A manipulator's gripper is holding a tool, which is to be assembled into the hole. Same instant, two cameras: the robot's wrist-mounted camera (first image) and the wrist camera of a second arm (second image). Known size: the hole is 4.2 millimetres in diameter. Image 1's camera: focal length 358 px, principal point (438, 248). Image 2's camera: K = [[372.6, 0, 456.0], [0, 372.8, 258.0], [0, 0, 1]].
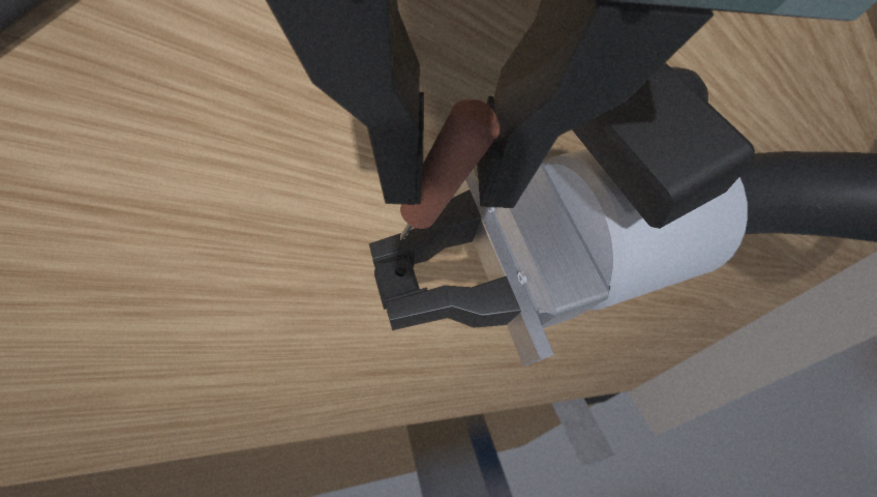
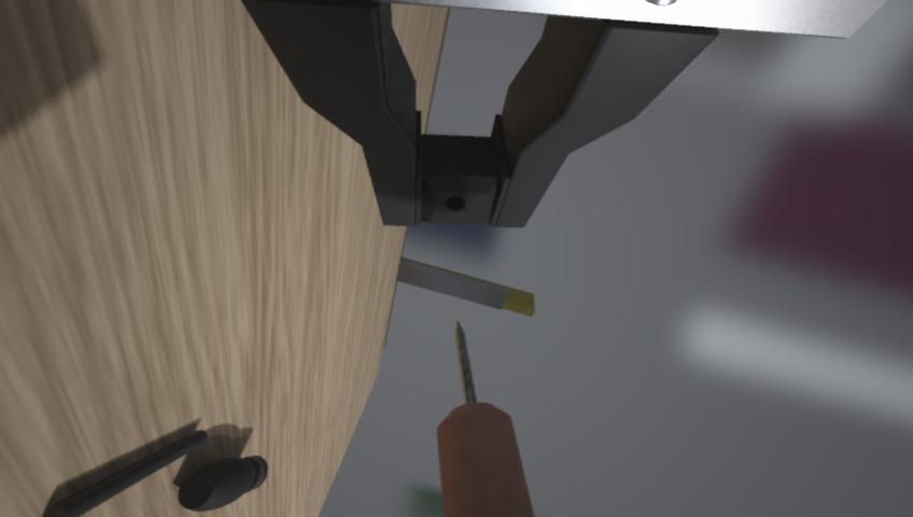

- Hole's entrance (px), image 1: (400, 271)
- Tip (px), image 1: (400, 240)
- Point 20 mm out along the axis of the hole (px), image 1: (406, 249)
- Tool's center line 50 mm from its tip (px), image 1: (463, 140)
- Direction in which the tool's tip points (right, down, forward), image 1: [-0.37, 0.42, 0.83]
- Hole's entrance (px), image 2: (455, 204)
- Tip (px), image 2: (457, 321)
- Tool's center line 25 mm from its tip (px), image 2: (482, 476)
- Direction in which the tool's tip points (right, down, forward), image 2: [-0.13, -0.69, 0.71]
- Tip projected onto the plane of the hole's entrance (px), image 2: (450, 213)
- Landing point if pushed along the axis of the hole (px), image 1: (393, 270)
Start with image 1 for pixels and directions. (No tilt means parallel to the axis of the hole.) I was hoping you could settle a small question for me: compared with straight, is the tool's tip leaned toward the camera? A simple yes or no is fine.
Yes
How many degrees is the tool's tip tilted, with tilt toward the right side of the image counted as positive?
-10.1°
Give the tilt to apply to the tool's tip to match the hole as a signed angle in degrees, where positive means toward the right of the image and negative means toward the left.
+10.1°
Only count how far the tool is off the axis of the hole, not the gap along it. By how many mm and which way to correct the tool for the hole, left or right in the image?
3 mm right
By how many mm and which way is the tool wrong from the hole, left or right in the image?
3 mm left
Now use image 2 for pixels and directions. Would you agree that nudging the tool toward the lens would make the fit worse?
No
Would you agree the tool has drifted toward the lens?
No
